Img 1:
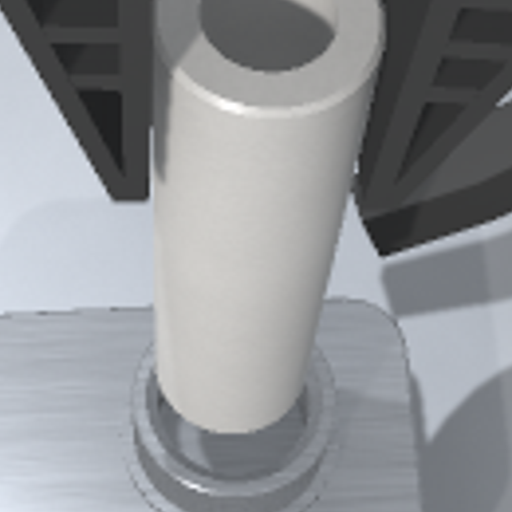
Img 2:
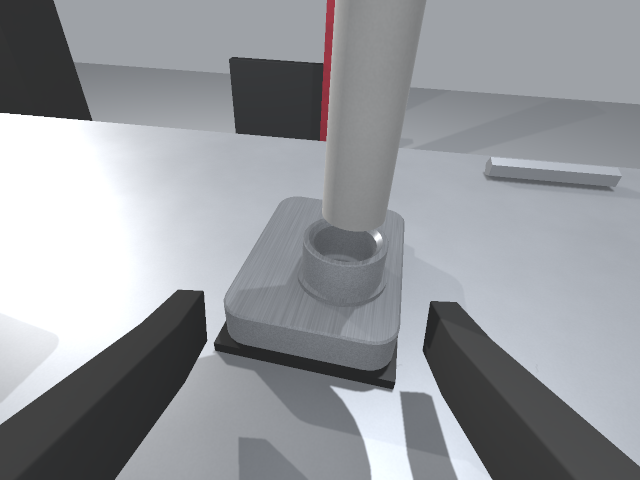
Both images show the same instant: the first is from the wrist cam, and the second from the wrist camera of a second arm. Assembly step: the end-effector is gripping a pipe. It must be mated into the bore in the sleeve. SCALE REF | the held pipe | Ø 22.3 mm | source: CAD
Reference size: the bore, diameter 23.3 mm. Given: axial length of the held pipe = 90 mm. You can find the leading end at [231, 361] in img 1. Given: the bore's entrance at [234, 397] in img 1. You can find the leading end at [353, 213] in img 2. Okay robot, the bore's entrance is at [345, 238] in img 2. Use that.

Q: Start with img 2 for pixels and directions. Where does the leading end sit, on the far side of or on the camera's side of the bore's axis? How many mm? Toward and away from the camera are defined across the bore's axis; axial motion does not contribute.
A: Far side, 0.7 mm
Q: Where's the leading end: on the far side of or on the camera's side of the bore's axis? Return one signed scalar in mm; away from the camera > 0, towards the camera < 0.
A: 0.7
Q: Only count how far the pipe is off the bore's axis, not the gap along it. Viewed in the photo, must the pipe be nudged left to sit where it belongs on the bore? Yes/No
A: Yes
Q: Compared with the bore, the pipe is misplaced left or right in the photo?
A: Right
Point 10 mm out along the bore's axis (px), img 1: [237, 374]
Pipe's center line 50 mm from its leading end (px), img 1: [248, 207]
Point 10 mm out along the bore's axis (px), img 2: [348, 215]
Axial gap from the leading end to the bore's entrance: 10.6 mm
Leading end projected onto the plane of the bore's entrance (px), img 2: [350, 237]
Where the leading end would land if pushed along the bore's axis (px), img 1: [228, 387]
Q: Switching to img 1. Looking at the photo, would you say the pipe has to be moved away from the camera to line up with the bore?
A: No
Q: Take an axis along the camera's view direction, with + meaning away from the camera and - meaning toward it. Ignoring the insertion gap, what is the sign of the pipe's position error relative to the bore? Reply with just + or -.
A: +
